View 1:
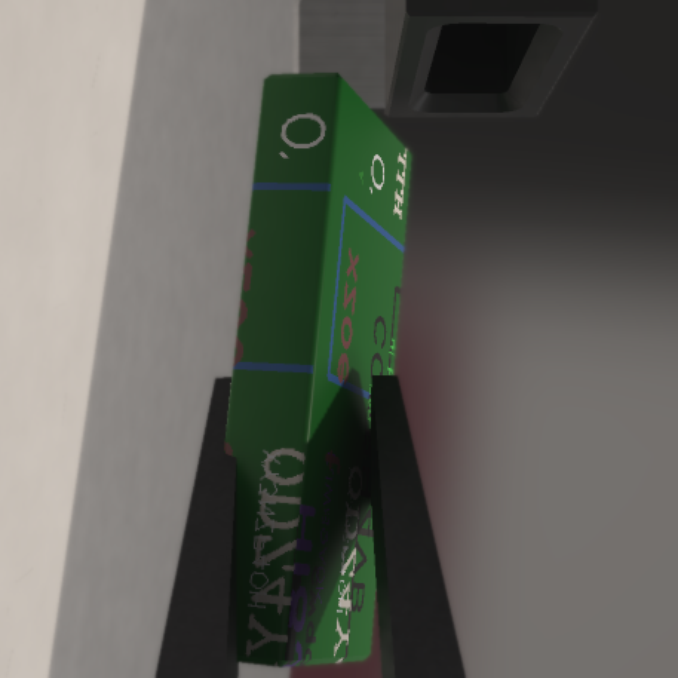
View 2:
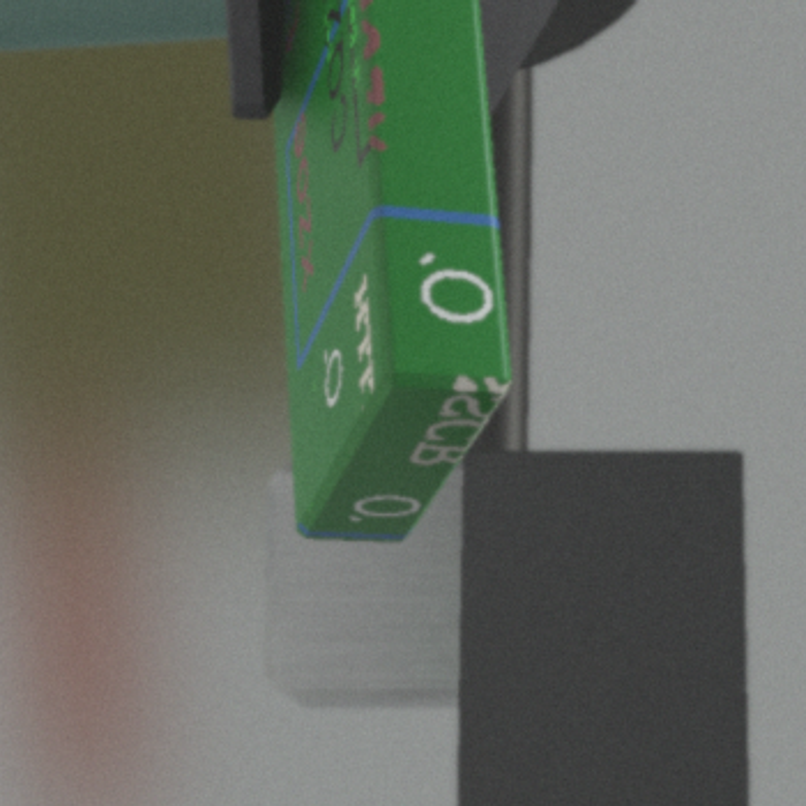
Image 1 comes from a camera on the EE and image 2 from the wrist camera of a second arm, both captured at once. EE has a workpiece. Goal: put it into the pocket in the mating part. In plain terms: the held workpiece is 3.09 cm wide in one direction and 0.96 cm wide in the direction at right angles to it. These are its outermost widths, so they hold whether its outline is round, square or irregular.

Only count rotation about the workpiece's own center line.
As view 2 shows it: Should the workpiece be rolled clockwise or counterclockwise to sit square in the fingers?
counterclockwise

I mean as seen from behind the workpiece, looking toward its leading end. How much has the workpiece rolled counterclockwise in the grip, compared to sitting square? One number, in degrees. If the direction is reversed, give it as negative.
19

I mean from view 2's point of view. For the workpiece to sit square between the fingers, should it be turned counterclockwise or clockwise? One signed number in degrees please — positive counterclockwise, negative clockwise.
19
